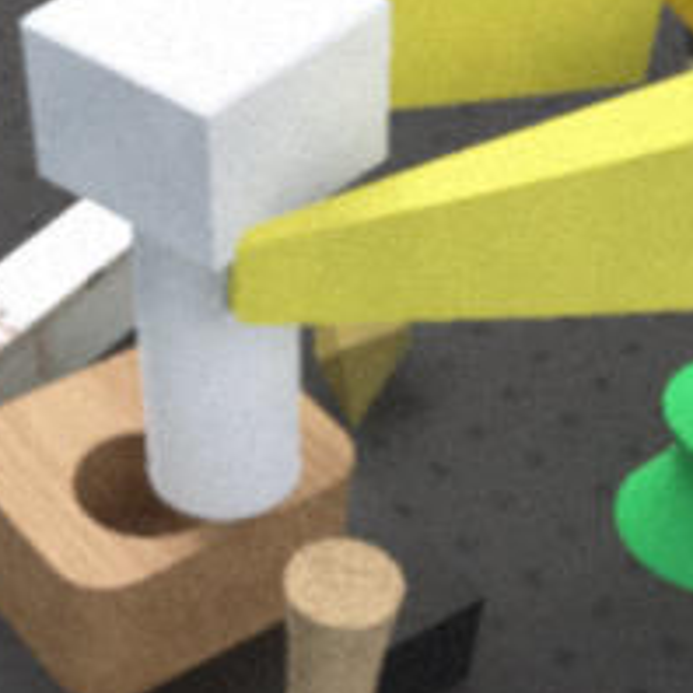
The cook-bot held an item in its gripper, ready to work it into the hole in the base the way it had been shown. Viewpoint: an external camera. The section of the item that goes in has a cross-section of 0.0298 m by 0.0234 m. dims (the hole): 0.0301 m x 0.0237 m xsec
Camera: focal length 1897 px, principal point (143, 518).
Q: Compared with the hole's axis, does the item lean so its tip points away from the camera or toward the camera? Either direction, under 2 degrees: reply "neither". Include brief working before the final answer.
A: Tip at (225, 468)
50 mm back along its center line: (216, 266)
If it were straight, that would be at (236, 268)
The difference has a component of 1.1 px away from the camera
At about 3.51 px/mm, that's 1.1 / 3.51 = 0.3 mm
Its back end leans asin(0.3 / 50) = 0° that way
Answer: neither
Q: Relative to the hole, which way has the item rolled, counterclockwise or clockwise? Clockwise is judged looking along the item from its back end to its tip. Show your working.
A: Across its tip, its midline runs from (186, 497) to (262, 440)
Matched to the hole, that would run from (180, 492) to (269, 445)
So it's rolled about 10° counterclockwise
Answer: counterclockwise
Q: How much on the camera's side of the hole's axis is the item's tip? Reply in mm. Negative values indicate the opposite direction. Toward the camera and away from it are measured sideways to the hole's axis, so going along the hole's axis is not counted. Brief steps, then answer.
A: Tip at (225, 468), hole at (148, 482)
Gap along the axis ≈ 5.4 mm
Pushed straight in, it lands at (224, 487)
Its miss has a component of 3.0 px toward the camera
Scale that way ≈ 3.54 px/mm
Offset = 3.0 / 3.54 = 0.8 mm
Answer: 0.8
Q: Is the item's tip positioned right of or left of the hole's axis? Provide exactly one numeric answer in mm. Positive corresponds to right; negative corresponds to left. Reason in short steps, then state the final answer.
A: Tip at (225, 468), hole at (148, 482)
Gap along the axis ≈ 5.4 mm
Pushed straight in, it lands at (224, 487)
Its miss has a component of 75.9 px right
Scale that way ≈ 5.01 px/mm
Offset = 75.9 / 5.01 = 15.1 mm
Answer: 15.1
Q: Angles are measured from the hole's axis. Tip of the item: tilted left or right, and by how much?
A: Right by 4°
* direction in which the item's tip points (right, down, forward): [0.06, 0.70, 0.71]
